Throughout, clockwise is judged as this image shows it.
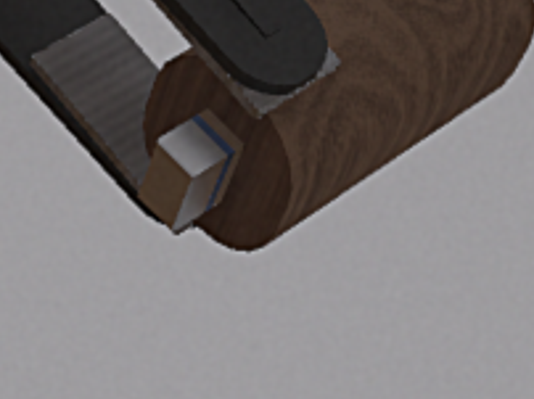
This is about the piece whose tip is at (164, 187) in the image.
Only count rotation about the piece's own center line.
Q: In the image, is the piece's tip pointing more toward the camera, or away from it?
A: toward
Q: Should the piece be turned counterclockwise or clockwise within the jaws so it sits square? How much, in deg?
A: clockwise, 8°
